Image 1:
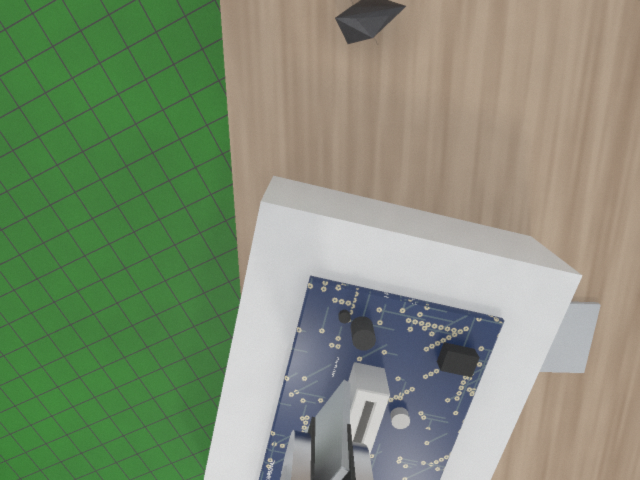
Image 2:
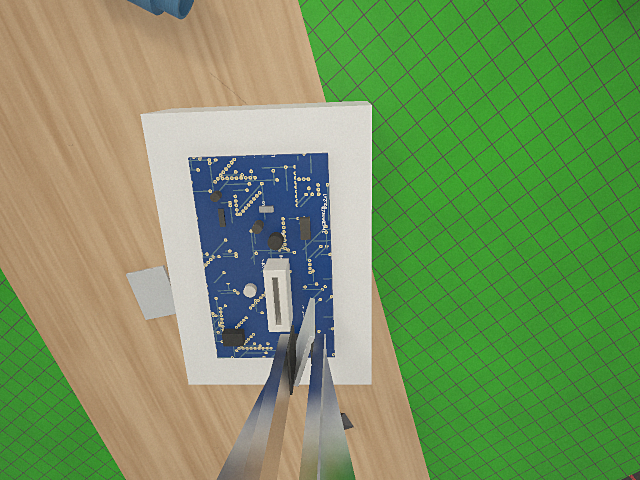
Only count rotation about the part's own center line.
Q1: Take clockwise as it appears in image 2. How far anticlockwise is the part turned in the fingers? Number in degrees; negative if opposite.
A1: -19
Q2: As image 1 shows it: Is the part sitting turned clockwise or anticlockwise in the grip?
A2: Clockwise
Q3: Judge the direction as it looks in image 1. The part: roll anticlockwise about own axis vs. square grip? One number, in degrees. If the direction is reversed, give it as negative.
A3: -19
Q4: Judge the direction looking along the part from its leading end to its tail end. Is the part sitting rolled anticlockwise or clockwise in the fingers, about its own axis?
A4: Anticlockwise
